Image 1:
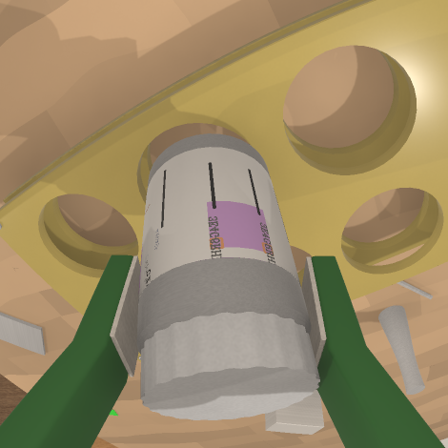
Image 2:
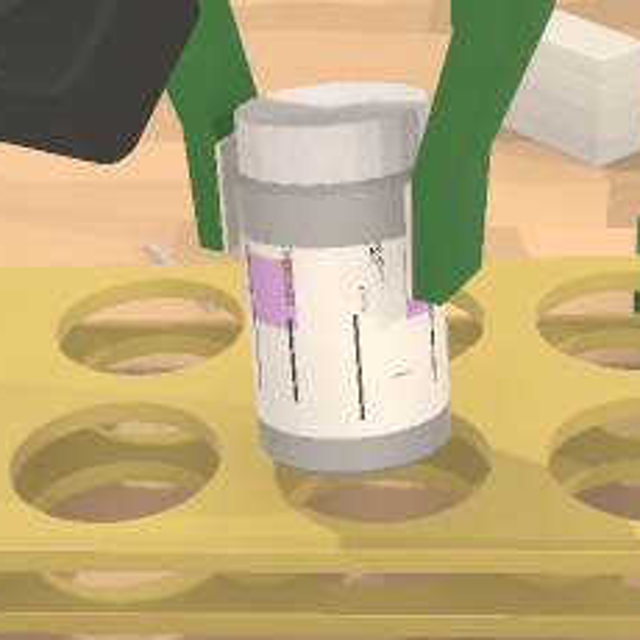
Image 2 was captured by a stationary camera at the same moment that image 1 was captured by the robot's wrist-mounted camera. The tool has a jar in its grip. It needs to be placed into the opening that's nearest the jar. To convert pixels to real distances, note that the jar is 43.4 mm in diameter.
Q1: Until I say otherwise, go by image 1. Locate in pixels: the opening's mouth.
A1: (200, 183)
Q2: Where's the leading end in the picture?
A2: (208, 181)
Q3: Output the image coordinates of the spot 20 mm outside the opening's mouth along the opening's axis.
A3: (194, 214)
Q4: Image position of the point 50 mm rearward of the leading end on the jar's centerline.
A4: (220, 300)
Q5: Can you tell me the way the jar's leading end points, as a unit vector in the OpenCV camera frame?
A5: [-0.13, -0.69, 0.71]
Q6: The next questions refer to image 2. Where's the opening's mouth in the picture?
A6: (381, 458)
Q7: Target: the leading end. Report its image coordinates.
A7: (355, 440)
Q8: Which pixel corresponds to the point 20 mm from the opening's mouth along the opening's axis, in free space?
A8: (379, 385)
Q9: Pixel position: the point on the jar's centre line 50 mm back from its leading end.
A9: (339, 229)
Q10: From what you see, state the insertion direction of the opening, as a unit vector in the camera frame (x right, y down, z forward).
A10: [0.08, 0.83, 0.56]
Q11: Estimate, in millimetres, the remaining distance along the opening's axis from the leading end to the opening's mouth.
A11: 6.5 mm
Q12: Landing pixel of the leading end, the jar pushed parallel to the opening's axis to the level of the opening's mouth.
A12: (356, 464)
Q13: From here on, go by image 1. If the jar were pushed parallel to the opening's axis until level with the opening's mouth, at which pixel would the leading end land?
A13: (210, 172)
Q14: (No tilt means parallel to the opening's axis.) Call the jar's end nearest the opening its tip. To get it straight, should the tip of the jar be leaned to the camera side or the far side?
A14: Lean it 7° to the far side.
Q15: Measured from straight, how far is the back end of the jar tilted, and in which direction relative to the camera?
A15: 7°, away from the camera
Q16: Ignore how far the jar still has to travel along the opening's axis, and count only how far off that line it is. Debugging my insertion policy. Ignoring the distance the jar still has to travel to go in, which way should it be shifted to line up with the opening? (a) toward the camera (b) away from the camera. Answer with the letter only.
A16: b
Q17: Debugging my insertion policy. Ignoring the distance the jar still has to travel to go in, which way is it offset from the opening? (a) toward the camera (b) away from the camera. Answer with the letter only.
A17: a
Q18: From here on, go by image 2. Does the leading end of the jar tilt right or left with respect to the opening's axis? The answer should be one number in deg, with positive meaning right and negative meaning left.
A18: 2
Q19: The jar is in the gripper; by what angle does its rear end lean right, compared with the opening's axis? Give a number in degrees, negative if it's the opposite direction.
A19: -2
